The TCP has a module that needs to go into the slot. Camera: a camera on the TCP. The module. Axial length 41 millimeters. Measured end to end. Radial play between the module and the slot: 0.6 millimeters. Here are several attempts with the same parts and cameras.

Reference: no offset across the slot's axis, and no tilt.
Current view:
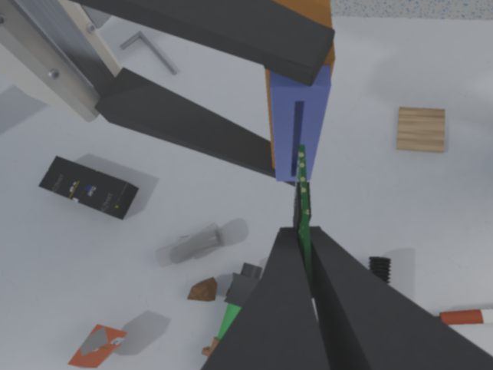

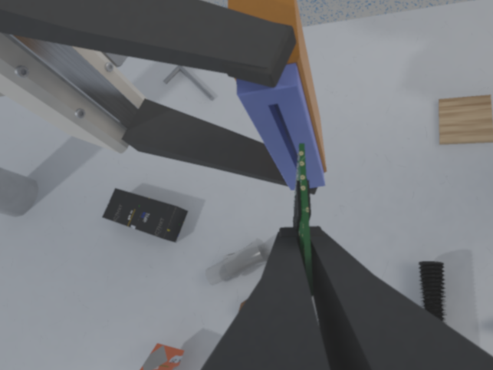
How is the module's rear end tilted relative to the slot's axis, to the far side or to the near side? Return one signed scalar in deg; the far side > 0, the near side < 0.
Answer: 2
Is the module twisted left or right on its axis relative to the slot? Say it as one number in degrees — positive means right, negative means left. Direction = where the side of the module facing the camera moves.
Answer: 11
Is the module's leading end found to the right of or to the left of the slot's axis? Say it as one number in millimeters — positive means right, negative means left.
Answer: 1
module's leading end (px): (297, 181)
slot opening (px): (293, 153)
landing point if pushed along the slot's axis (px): (295, 157)
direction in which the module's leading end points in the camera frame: [-0.04, -0.94, 0.33]
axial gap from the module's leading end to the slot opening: 10 mm

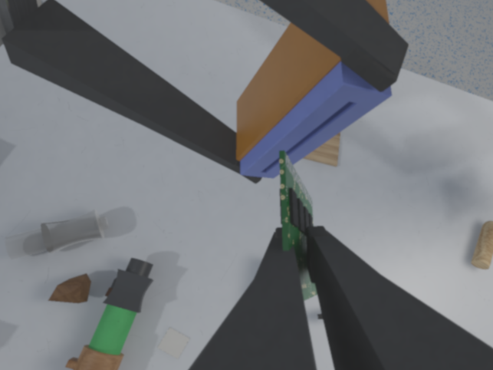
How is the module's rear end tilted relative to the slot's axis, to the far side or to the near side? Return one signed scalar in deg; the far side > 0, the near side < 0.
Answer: 2
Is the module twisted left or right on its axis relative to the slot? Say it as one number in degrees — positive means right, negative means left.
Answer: -37
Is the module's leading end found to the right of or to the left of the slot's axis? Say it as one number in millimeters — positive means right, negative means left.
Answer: 0
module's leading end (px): (299, 180)
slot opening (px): (298, 145)
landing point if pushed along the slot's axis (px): (297, 147)
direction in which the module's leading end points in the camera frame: [-0.04, -0.96, 0.26]
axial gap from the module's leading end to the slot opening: 13 mm

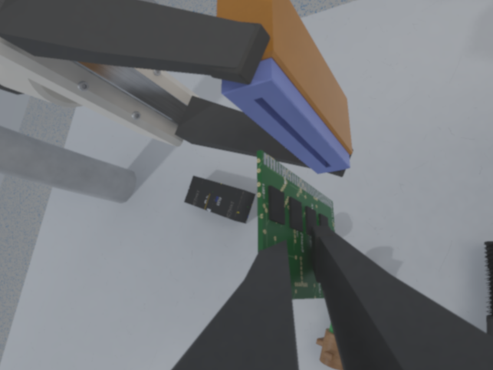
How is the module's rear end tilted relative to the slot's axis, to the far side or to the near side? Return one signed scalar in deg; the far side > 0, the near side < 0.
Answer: 0
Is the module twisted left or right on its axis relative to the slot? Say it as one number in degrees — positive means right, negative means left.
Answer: 0
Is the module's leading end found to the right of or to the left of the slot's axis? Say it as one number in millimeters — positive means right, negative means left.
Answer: 0
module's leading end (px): (302, 181)
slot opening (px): (300, 140)
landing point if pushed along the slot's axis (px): (300, 140)
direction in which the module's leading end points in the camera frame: [-0.04, -0.95, 0.31]
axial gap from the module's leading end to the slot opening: 17 mm

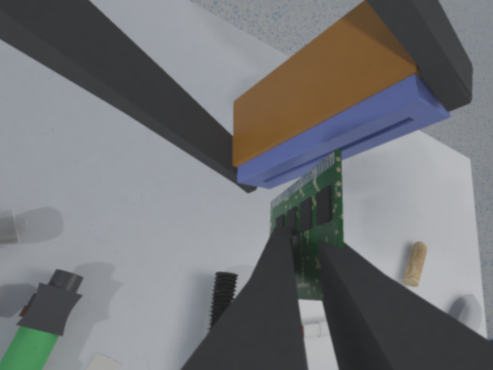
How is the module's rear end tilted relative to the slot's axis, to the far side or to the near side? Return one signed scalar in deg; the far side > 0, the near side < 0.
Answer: 1
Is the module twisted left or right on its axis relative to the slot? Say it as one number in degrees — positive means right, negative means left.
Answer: -22
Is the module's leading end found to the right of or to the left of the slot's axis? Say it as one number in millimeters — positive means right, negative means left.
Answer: -10
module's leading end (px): (298, 181)
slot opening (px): (323, 156)
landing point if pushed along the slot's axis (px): (297, 168)
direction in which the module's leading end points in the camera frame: [0.02, -0.95, 0.30]
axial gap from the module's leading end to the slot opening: 5 mm
